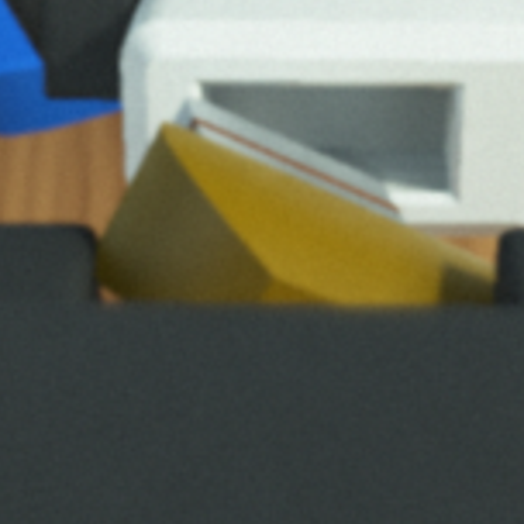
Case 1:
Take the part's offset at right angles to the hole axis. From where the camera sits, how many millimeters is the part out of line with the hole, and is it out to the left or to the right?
6 mm, to the left
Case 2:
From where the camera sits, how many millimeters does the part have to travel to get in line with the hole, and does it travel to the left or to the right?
6 mm, to the right
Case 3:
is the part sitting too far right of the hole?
no
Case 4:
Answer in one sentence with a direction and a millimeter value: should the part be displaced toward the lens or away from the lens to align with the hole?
It should be displaced 2 mm toward the lens.
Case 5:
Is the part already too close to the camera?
No
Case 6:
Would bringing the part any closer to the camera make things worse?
No
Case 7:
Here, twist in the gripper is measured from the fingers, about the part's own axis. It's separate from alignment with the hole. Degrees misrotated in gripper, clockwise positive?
+29.1°
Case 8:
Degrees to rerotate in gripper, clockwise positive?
-29.1°
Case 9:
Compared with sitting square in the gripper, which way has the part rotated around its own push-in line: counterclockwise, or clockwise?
It has rotated clockwise, by 29.1 degrees.
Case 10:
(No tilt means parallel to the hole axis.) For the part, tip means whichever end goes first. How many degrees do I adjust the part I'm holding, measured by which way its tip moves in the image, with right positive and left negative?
13.6°
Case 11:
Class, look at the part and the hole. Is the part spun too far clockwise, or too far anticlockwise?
clockwise
